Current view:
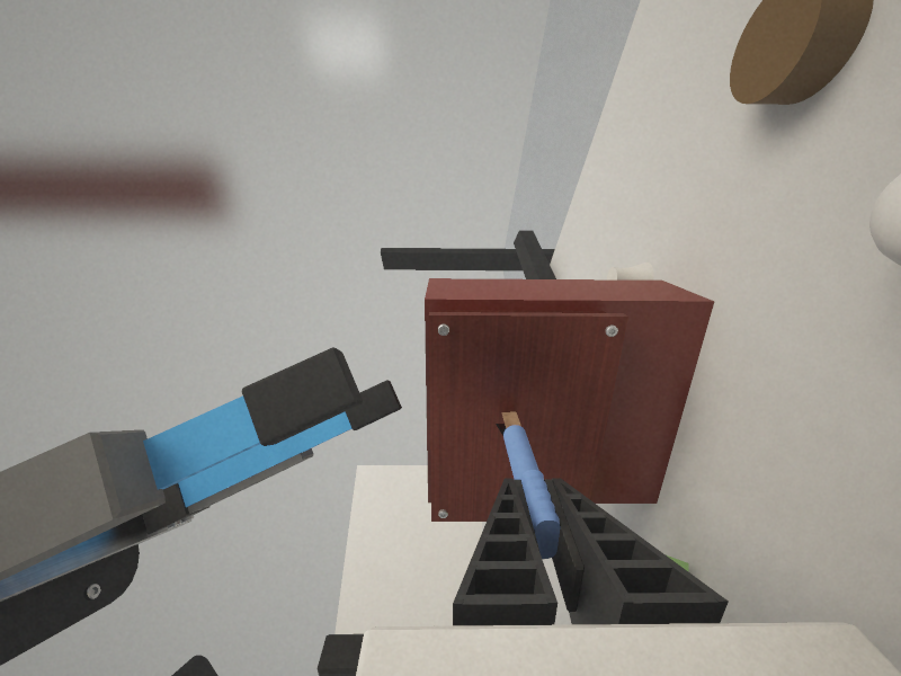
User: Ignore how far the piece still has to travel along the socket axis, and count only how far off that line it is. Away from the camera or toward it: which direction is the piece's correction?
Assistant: Away from the camera.

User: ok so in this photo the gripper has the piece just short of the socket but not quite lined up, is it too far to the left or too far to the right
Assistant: too far to the right

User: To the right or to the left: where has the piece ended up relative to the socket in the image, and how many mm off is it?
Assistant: To the right, 3.2 mm
